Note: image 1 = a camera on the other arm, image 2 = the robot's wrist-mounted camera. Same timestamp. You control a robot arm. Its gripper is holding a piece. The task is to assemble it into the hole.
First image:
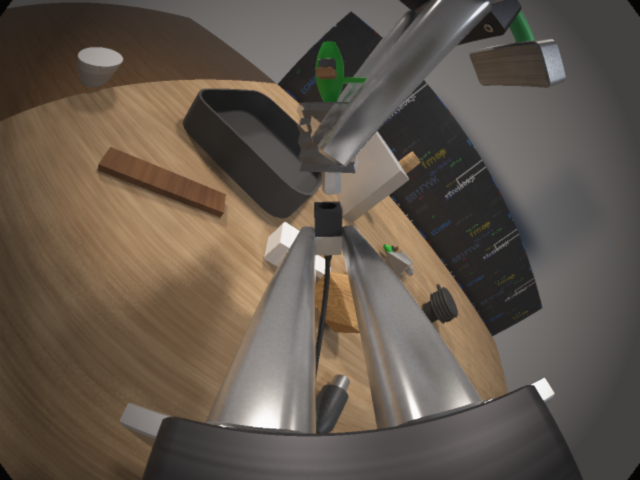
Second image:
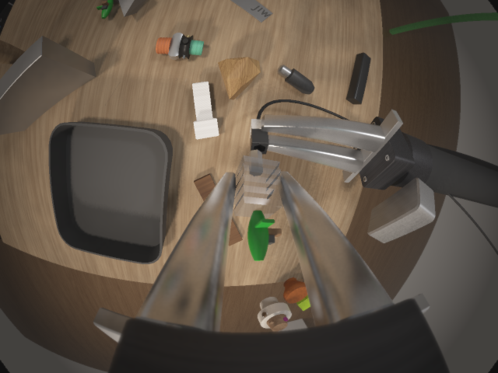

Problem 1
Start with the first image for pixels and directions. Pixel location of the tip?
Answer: (331, 191)
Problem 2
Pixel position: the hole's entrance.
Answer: (327, 205)
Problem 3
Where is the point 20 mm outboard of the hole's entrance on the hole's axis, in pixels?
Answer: (327, 163)
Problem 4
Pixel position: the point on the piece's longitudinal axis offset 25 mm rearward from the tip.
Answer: (331, 139)
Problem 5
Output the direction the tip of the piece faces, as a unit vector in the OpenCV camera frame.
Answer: [0.02, 0.87, 0.50]
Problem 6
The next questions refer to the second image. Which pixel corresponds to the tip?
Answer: (255, 153)
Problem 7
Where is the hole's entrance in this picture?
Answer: (259, 148)
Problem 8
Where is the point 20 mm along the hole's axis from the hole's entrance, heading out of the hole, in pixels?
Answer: (260, 172)
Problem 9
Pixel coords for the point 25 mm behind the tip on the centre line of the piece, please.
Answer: (256, 186)
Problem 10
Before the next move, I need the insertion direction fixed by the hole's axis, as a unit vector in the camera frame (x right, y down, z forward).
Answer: [-0.01, -0.89, 0.46]
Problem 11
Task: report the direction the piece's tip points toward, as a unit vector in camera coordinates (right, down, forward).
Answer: [-0.01, -0.89, 0.46]
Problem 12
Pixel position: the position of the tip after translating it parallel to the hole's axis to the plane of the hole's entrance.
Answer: (255, 146)
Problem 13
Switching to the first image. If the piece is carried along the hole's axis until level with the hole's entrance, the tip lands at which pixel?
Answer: (331, 203)
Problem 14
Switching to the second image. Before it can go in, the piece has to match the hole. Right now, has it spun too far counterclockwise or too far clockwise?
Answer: clockwise
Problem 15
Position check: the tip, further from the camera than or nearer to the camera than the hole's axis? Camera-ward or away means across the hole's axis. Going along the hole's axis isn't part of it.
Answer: Nearer
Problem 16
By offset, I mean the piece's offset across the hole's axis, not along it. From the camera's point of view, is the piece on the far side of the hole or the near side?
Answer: The near side
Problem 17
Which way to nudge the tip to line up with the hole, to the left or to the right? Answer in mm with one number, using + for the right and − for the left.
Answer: 2.9
